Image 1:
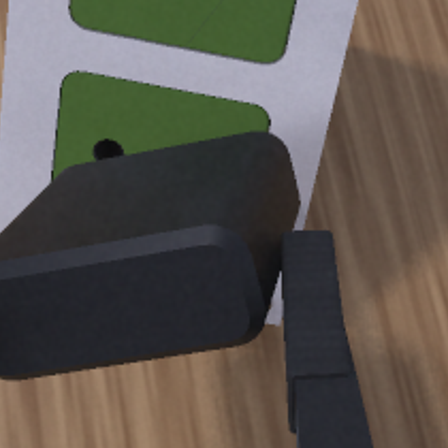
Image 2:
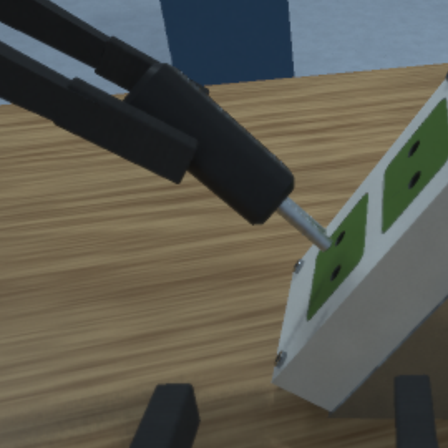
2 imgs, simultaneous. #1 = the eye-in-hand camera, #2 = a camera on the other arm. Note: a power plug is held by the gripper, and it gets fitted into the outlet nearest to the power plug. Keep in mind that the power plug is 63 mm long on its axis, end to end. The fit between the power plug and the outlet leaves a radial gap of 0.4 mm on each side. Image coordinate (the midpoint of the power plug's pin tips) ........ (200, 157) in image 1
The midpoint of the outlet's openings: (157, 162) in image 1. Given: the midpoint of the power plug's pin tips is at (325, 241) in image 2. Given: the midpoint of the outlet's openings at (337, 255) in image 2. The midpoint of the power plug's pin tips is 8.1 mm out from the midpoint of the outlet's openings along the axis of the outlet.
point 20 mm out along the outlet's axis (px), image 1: (143, 213)
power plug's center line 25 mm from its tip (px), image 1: (170, 206)
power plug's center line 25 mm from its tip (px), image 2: (259, 183)
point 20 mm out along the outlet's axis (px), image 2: (282, 222)
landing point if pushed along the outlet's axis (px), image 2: (348, 255)
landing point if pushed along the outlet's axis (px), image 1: (204, 138)
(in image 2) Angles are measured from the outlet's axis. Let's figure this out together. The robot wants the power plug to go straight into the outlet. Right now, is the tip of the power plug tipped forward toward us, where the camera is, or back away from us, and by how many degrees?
Forward toward us, 3.0 degrees.
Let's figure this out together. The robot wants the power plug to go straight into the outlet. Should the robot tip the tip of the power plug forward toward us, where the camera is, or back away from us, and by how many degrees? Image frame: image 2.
Back away from us, 3.0 degrees.
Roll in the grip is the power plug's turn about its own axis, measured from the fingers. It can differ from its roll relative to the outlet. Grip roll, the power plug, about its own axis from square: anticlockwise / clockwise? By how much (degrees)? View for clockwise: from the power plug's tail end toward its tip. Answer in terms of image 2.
11.8 degrees anticlockwise
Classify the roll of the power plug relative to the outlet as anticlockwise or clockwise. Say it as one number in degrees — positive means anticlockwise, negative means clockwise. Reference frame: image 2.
25.0
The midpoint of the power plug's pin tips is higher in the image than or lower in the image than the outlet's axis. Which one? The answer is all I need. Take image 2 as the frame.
higher
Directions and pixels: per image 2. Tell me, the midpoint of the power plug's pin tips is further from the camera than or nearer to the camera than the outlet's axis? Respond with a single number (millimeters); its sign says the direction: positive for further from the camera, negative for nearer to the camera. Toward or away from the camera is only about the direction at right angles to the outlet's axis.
-10.5
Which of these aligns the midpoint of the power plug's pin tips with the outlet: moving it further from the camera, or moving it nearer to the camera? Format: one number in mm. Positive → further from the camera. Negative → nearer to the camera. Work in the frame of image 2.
10.5
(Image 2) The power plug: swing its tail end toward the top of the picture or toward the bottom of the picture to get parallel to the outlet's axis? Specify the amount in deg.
9.8 degrees down
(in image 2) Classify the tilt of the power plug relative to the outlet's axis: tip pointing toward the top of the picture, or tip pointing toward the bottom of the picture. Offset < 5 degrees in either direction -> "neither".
down
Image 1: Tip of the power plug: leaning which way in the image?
Right
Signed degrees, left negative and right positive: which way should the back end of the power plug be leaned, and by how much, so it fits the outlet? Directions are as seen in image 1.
+8.0°
